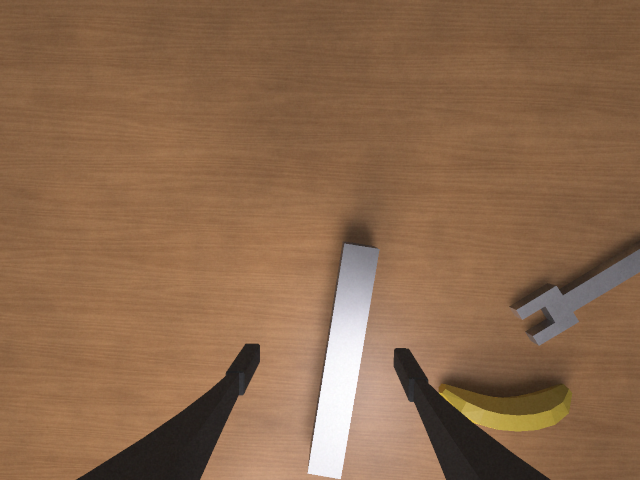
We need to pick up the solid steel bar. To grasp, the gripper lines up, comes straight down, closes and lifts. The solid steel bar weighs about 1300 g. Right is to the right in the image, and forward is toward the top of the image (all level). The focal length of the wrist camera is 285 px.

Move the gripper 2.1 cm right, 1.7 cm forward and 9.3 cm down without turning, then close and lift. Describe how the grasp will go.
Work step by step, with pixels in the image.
Open fingertips: (307, 288) and (394, 290)
Their height above the table: 0.7 cm
Way in: clear.
The fingers overlap it by 2.1 cm from their tips.
Width at the pads: 3.0 cm
Once gripped, the pads press on it about 5° from head-on.
Weight: about 1300 g
Center of mass: (341, 356), 6.1 cm horizontally from the middle of where it's gripped
That's more twist than the pads can resist.
Answer: It swings in the fingers, since they grip too far from its center of mass.

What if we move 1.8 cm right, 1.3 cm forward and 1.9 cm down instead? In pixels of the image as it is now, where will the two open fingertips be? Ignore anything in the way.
(294, 321) and (415, 324)

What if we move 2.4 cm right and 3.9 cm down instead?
(305, 328) and (414, 332)

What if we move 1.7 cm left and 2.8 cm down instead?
(245, 334) and (359, 337)

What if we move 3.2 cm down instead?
(271, 332) and (383, 335)

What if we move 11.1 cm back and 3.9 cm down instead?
(274, 472) and (379, 477)

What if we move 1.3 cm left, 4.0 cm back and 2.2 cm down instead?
(249, 394) and (365, 398)

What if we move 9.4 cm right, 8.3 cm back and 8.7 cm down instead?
(386, 398) and (475, 401)

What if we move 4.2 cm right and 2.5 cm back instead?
(330, 394) and (464, 399)
